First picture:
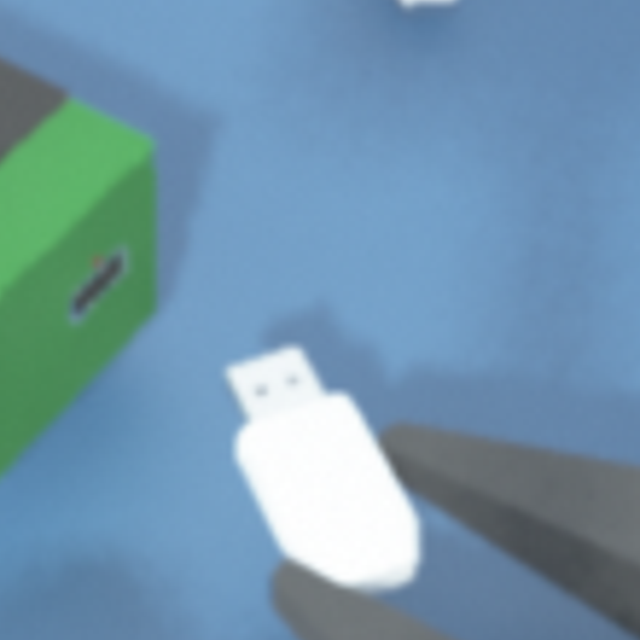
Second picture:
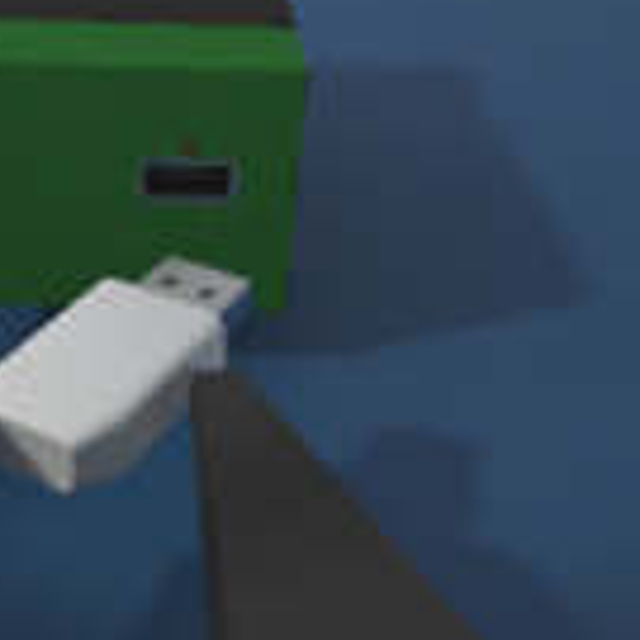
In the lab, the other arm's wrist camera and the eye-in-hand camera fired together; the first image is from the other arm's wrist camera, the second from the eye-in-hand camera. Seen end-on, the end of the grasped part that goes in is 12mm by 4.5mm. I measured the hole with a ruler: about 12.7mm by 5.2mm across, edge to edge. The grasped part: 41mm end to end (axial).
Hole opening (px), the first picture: x=97, y=284
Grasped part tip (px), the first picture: x=261, y=366
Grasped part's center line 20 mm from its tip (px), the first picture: x=314, y=467
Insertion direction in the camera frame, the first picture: [-0.83, -0.47, 0.31]
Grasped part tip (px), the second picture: x=209, y=283
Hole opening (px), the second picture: x=187, y=181
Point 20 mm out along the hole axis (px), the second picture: x=196, y=246
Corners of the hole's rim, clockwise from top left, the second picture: x=145, y=164, x=231, y=166, x=229, y=198, x=143, y=195
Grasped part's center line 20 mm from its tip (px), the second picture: x=127, y=358
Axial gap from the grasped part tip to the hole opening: 31 mm
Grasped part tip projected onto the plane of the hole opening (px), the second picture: x=194, y=177
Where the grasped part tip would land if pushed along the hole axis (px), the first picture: x=101, y=278
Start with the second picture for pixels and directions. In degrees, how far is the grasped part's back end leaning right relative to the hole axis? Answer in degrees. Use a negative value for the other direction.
-33
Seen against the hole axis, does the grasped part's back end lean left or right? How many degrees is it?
33 degrees left
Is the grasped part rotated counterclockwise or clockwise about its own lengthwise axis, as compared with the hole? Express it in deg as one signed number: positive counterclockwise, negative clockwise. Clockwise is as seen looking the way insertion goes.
1
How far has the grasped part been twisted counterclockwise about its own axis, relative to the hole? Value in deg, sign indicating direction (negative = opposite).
1
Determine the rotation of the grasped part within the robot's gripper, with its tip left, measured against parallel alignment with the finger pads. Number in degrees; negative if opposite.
-33
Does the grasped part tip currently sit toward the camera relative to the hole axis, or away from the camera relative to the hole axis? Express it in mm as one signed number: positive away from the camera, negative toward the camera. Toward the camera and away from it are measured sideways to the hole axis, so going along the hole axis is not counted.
0
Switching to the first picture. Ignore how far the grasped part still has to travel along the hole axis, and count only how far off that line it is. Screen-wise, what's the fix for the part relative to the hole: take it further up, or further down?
Take it further down on the screen.
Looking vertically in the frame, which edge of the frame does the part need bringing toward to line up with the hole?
The bottom edge
